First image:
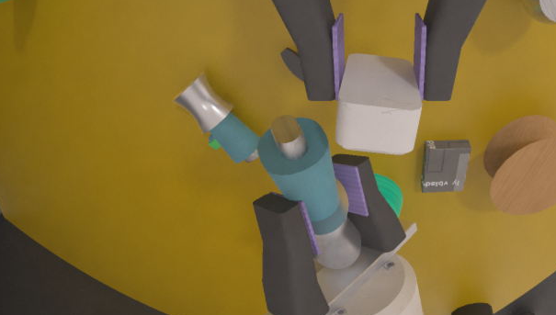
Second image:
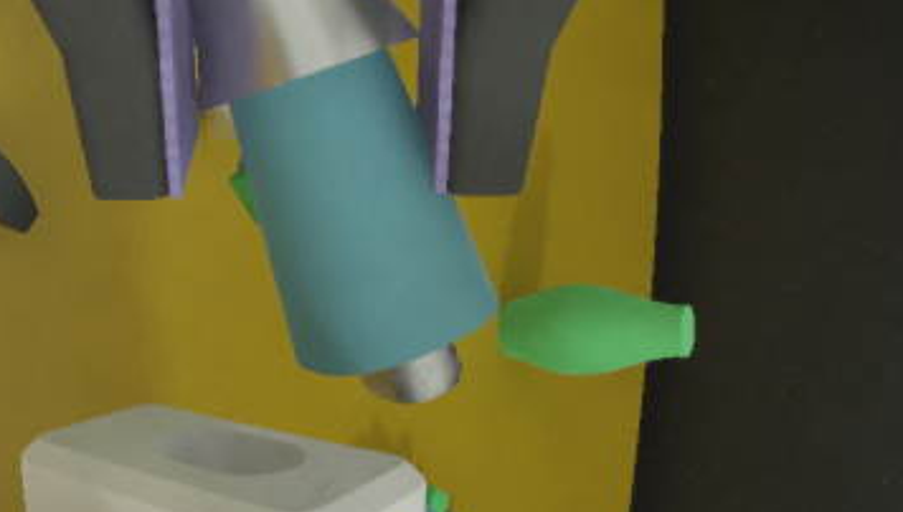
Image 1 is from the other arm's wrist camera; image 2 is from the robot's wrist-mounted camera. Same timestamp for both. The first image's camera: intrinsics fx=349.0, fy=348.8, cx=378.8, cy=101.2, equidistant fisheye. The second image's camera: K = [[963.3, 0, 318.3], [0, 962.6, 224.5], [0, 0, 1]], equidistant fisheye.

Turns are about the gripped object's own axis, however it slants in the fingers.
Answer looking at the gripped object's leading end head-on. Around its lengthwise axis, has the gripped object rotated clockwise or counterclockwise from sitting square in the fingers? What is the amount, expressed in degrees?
Clockwise, 26°
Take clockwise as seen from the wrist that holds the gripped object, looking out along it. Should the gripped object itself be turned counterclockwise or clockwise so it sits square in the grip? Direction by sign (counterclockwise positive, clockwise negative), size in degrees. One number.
-26
